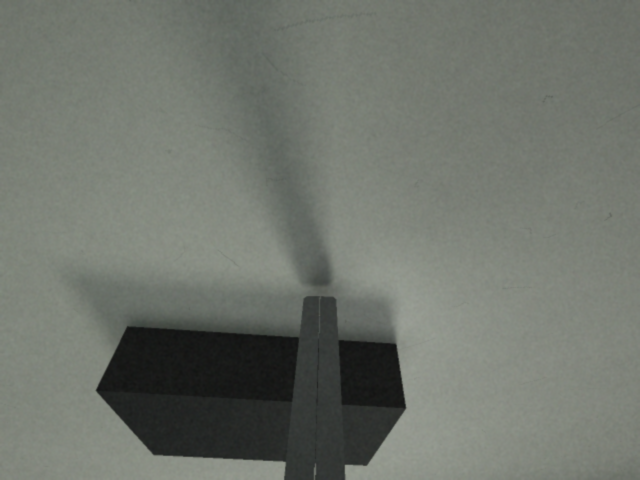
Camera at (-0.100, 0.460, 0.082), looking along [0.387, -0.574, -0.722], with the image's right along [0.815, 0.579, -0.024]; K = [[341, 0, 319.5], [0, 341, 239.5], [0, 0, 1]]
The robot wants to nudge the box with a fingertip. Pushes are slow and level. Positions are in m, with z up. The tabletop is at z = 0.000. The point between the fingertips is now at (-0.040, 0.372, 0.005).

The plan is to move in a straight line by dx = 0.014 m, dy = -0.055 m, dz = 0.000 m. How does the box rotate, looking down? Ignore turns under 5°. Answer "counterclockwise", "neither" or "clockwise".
neither

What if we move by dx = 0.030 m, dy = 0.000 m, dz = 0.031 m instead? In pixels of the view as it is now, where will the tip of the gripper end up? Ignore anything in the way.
(388, 406)
